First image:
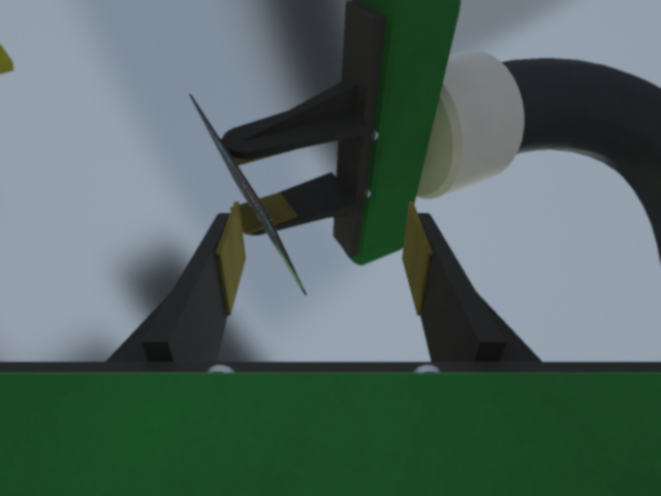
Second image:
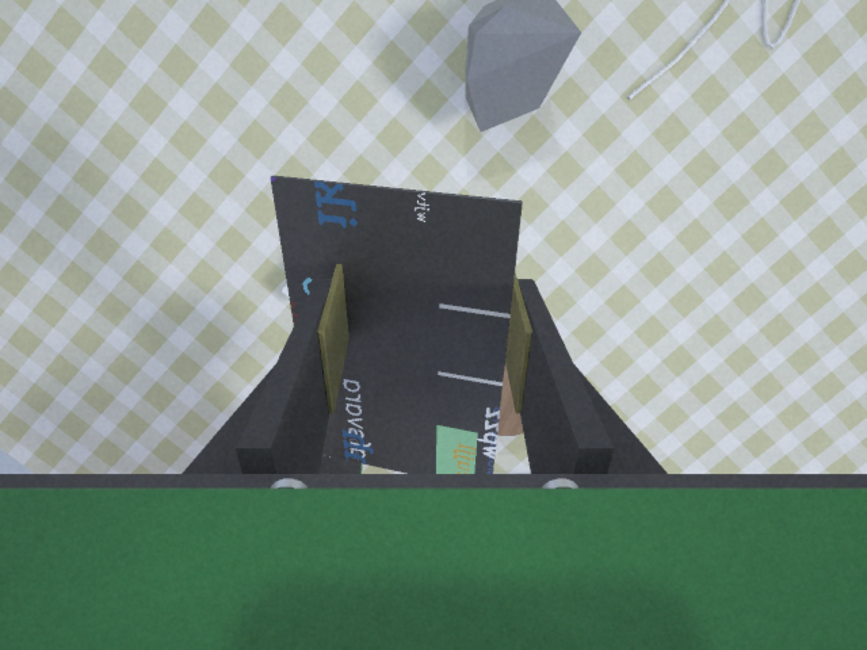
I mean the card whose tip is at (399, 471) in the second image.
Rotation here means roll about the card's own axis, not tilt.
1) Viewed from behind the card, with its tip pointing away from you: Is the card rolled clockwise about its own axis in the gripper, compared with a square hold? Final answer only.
Yes
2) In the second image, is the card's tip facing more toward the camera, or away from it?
Away
